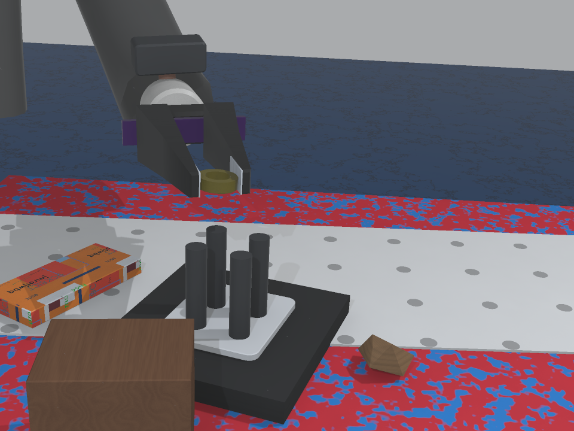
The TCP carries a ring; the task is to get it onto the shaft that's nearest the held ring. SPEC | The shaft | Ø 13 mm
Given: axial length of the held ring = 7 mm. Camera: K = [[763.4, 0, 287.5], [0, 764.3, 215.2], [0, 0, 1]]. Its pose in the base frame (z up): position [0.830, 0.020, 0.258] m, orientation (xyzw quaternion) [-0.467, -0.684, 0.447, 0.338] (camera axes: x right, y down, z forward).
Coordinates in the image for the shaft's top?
(216,229)
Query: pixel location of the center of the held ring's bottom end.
(216,186)
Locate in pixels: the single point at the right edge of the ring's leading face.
(237,188)
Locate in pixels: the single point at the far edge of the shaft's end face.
(216,225)
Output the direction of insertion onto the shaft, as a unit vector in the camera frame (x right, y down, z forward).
[-0.04, 0.93, 0.37]
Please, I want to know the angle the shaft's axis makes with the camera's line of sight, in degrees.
67
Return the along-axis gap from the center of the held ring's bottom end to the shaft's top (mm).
28
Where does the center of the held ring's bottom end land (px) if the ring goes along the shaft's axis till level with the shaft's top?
(216,229)
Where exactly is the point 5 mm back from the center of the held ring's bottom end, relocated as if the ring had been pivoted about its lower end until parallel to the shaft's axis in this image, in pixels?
(217,179)
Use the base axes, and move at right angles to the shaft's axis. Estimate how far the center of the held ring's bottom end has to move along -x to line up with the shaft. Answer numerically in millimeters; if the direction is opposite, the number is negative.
0
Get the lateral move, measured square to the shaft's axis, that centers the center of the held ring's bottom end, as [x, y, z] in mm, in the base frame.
[0.1, 0.1, 0.0]
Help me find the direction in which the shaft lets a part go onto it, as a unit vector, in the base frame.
[0.00, 0.00, -1.00]
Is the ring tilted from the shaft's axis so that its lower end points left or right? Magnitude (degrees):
4 deg left
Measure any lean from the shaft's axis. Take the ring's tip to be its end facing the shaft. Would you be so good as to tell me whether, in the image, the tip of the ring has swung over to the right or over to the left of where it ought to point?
It has swung 4° over to the left.
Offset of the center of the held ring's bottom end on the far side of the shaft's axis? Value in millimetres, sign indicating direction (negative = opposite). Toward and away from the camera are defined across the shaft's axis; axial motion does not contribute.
0
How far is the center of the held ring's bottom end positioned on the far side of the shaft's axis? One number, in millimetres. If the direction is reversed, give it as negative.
0
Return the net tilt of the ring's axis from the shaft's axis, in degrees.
4
